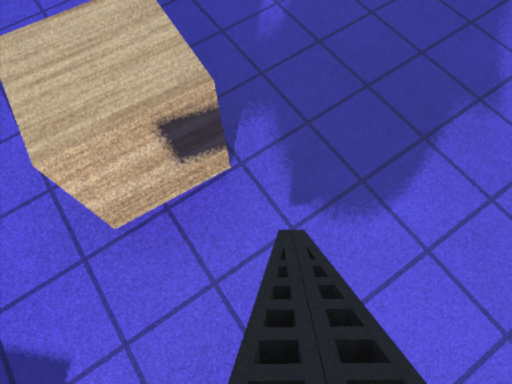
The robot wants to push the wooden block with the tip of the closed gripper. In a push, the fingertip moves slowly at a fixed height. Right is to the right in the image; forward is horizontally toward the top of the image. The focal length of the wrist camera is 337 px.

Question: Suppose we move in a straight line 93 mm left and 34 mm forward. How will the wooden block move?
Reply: It slides, and turns clockwise by about 35° (seen from above).

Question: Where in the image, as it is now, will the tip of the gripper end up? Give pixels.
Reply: (57, 170)

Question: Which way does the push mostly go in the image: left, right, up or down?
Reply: left

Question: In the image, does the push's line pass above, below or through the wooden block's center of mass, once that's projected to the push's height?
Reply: Below it
